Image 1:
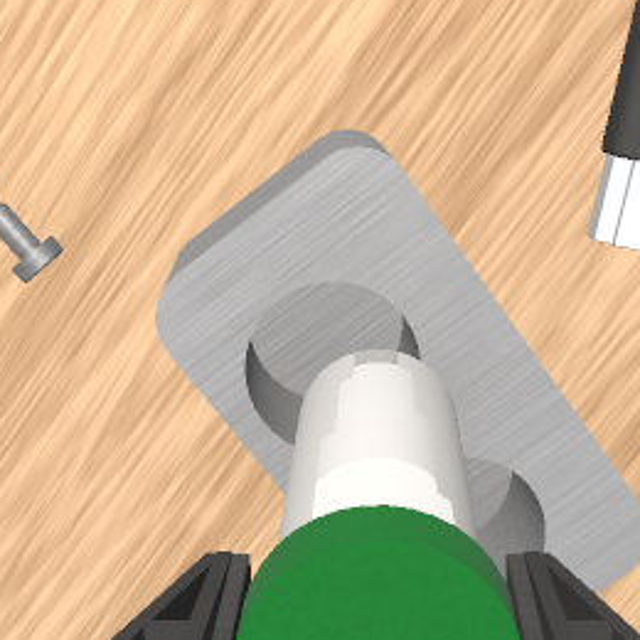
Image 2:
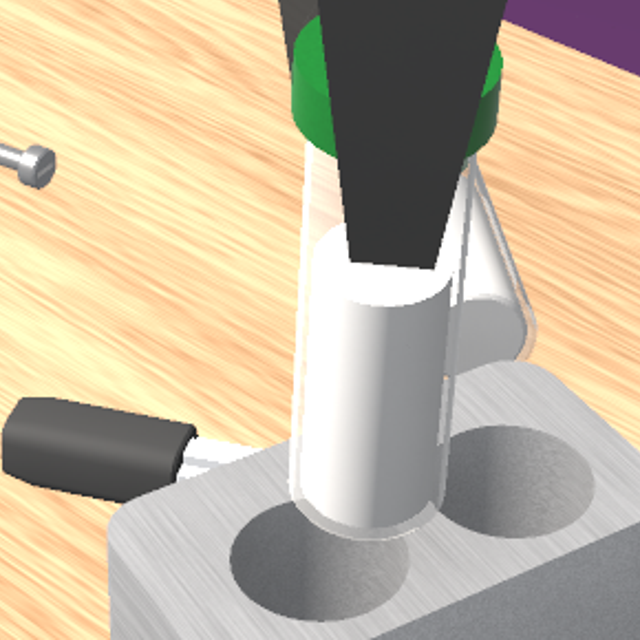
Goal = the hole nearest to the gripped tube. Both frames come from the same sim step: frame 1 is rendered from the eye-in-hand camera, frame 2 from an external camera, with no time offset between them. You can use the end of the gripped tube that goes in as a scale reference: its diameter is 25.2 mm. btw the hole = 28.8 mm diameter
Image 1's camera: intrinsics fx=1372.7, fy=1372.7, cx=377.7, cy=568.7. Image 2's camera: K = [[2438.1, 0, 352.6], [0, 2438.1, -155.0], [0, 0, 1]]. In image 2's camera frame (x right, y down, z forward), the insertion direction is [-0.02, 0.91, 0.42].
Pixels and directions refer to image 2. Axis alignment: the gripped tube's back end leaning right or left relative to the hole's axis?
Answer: Right

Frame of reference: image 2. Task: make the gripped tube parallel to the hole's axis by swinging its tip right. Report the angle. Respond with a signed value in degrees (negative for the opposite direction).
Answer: 2

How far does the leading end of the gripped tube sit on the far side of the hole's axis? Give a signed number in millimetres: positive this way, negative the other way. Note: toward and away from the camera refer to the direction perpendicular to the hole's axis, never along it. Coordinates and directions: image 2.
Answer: 6.2

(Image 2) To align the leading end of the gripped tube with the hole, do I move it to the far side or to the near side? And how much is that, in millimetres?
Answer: 6.2 mm to the near side

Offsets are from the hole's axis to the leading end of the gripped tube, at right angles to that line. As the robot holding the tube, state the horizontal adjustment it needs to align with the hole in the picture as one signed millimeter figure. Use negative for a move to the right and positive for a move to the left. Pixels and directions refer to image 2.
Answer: +7.3 mm

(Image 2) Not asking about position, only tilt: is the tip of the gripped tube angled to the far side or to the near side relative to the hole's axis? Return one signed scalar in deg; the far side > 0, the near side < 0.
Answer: 4

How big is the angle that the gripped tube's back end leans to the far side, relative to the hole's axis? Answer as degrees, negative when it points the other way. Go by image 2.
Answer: -4
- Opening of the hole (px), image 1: [333, 370]
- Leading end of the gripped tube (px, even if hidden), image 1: [378, 424]
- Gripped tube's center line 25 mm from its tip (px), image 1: [378, 479]
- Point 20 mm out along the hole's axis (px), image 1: [338, 401]
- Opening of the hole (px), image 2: [319, 557]
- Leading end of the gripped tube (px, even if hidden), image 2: [366, 488]
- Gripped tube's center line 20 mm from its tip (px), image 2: [373, 392]
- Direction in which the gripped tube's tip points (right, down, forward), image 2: [-0.05, 0.87, 0.48]
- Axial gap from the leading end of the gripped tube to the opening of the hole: 9.0 mm
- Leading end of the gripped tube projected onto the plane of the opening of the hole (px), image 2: [365, 532]
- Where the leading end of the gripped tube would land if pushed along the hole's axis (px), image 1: [374, 410]

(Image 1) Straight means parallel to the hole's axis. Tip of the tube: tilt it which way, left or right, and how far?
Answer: 4° to the left

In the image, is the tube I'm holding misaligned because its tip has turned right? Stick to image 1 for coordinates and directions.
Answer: Yes
